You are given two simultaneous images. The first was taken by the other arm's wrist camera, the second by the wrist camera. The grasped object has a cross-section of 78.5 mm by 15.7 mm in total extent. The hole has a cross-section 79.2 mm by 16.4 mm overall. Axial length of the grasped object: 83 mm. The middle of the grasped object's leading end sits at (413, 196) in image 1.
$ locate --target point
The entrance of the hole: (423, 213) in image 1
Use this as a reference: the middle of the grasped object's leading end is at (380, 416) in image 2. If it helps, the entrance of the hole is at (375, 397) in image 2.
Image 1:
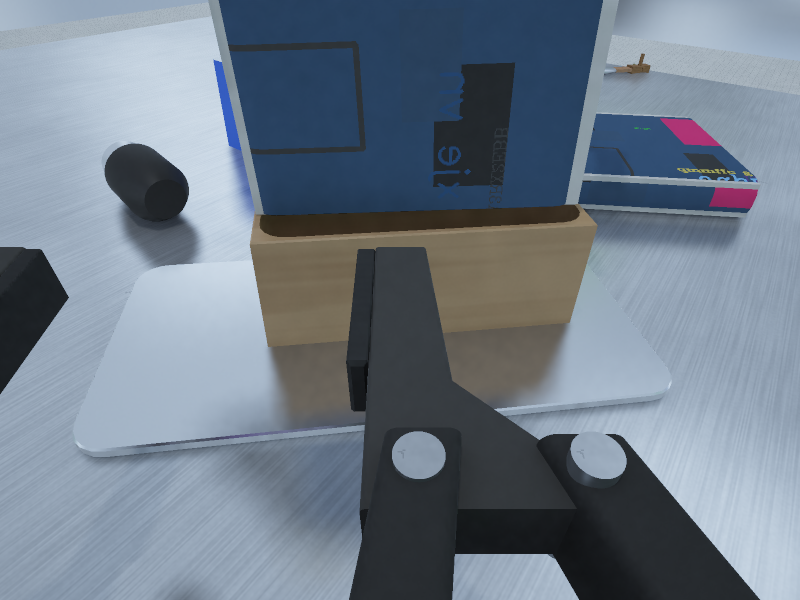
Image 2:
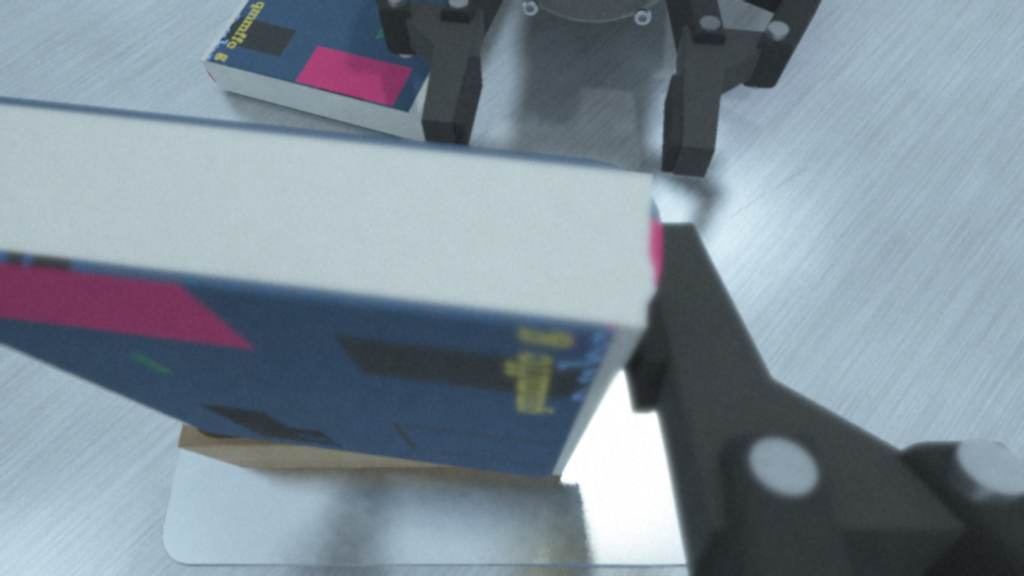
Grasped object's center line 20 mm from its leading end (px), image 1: (412, 116)
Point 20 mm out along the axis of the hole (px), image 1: (428, 133)
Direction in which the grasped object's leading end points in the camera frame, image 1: [0.03, 0.79, 0.62]
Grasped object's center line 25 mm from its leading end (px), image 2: (350, 383)
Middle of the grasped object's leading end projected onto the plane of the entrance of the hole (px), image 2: (382, 418)
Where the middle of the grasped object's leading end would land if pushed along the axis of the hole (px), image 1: (413, 204)

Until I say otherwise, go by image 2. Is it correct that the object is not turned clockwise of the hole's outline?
No

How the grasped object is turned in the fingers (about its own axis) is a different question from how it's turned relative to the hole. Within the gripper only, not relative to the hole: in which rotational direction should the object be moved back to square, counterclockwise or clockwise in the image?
Counterclockwise

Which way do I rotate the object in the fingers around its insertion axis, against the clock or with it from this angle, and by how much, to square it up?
Against the clock, 7°

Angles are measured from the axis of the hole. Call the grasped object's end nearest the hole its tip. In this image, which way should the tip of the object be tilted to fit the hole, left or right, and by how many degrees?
Right, 3 degrees

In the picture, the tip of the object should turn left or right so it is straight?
right

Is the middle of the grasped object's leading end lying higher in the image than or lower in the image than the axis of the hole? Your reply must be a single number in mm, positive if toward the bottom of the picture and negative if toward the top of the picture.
5

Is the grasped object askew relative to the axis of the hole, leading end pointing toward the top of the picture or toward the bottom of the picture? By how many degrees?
0°

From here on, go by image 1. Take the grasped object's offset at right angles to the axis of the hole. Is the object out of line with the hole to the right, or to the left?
left

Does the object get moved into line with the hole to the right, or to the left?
right
